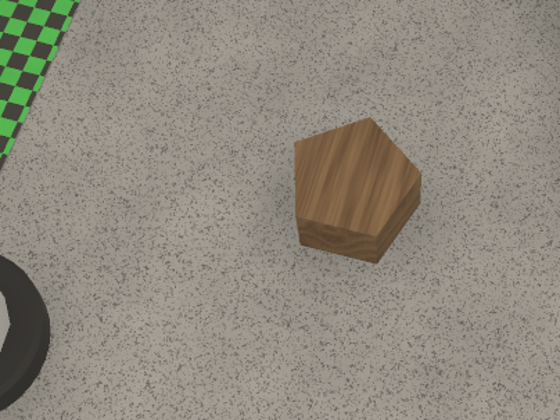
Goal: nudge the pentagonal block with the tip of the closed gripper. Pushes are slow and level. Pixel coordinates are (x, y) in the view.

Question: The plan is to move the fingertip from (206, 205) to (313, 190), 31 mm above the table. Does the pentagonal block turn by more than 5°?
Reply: No
